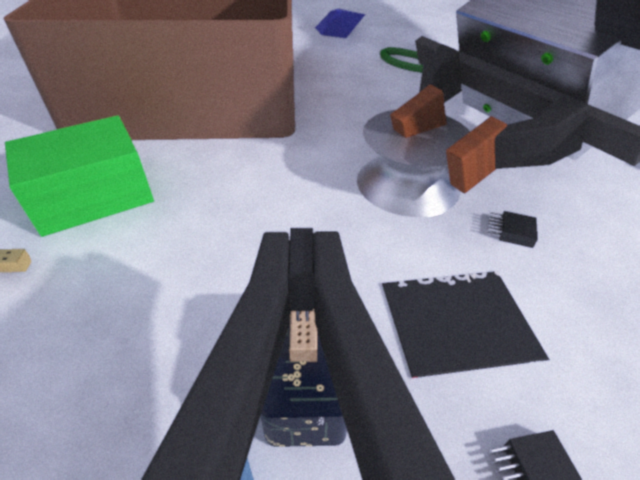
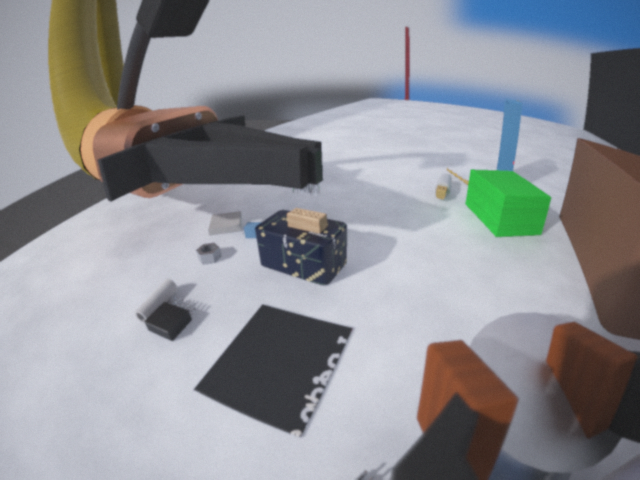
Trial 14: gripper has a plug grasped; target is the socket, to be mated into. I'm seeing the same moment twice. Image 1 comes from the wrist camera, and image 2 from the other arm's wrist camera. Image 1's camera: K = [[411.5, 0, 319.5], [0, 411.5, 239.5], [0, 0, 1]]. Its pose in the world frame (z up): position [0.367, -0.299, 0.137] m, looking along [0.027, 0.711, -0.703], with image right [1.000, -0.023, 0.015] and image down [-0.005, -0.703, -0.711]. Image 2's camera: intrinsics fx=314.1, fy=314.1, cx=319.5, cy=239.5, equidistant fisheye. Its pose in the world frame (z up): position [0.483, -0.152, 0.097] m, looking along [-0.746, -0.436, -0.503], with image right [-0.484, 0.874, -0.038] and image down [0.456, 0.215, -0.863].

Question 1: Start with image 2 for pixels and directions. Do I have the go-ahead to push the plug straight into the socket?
Yes. It's lined up and straight, so push it straight in.
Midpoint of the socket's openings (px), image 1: [303, 322]
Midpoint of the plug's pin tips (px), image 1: [302, 301]
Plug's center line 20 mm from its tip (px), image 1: [301, 253]
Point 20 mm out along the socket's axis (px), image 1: [302, 280]
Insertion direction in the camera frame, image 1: [-0.02, 0.71, 0.70]
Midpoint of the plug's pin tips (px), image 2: [305, 193]
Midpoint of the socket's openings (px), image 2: [306, 213]
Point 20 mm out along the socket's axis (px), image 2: [304, 174]
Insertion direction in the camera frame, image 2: [0.04, 0.86, 0.50]
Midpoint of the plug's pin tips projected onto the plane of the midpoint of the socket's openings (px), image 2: [306, 213]
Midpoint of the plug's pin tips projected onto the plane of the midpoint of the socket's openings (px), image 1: [303, 322]
